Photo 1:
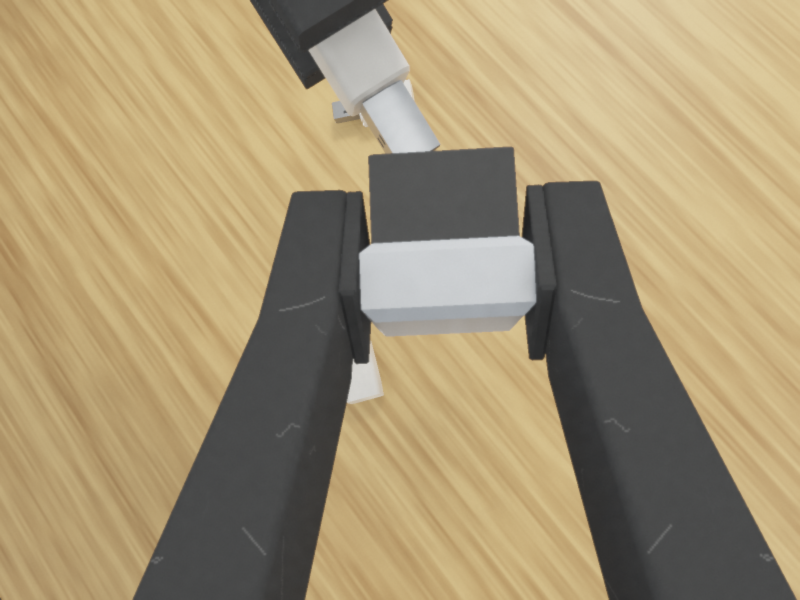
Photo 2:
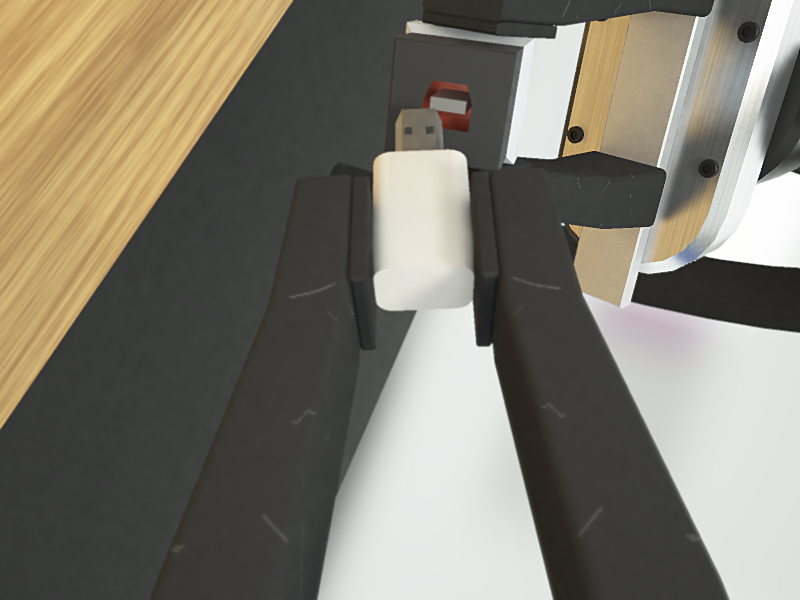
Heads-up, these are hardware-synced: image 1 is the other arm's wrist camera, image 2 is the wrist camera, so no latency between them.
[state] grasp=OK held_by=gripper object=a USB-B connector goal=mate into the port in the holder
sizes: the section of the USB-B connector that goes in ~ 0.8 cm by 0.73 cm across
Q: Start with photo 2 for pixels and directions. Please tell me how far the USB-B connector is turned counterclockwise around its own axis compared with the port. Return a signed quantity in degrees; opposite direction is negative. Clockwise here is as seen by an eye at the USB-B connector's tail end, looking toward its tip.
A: 5

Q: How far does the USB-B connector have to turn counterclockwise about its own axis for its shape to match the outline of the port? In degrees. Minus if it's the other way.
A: -5

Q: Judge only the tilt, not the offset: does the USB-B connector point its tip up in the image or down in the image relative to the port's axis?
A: Up

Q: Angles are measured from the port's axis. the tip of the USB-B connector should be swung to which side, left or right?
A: right

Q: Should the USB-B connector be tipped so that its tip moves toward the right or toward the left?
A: Its tip should move toward the right.

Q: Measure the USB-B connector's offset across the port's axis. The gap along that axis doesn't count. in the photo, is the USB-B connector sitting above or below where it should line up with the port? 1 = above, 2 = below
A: 2

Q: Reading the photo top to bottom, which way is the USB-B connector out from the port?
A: Toward the bottom

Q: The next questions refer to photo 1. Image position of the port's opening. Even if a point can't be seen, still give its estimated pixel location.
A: (440, 173)

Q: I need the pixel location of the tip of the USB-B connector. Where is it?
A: (419, 159)

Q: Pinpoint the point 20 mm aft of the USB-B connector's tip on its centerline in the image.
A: (352, 50)

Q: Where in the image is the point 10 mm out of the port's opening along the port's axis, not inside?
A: (437, 111)

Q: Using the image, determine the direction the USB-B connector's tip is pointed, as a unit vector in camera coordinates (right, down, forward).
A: [0.53, 0.84, 0.12]

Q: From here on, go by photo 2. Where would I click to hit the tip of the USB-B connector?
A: (418, 124)

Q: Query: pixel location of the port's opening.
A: (447, 106)

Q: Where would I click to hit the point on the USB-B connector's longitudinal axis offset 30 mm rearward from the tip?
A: (423, 258)

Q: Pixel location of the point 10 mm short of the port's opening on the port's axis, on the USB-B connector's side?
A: (435, 115)

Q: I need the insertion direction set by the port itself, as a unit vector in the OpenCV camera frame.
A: [0.24, -0.39, 0.89]

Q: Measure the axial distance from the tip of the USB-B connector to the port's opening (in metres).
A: 0.0036 m

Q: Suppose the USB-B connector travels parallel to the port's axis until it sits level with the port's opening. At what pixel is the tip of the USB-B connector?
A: (423, 121)

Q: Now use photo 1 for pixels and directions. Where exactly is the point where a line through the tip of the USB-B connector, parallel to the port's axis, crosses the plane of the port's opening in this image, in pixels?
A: (420, 181)

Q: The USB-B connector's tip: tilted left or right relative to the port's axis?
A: Right

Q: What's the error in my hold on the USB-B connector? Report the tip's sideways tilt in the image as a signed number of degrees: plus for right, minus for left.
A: 29°
